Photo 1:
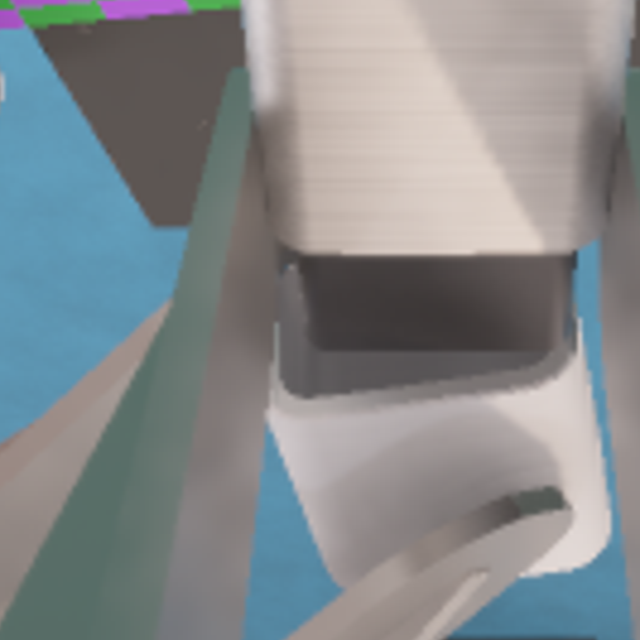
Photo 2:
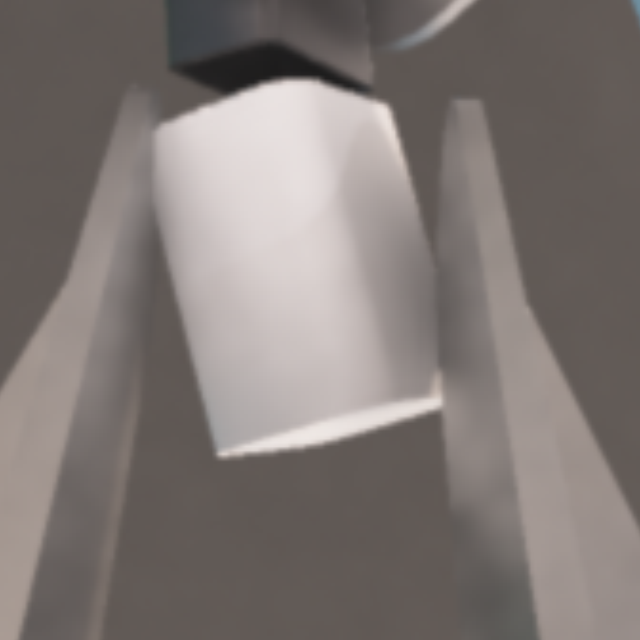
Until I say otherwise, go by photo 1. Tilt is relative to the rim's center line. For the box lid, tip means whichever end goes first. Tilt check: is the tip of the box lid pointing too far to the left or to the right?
left
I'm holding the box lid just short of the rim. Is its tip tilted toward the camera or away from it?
Away from the camera.
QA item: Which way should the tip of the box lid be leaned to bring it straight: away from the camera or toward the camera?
The tip should be leaned 7.3° toward the camera.
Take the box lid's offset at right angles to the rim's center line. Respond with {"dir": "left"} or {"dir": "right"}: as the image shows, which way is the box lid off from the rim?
{"dir": "left"}
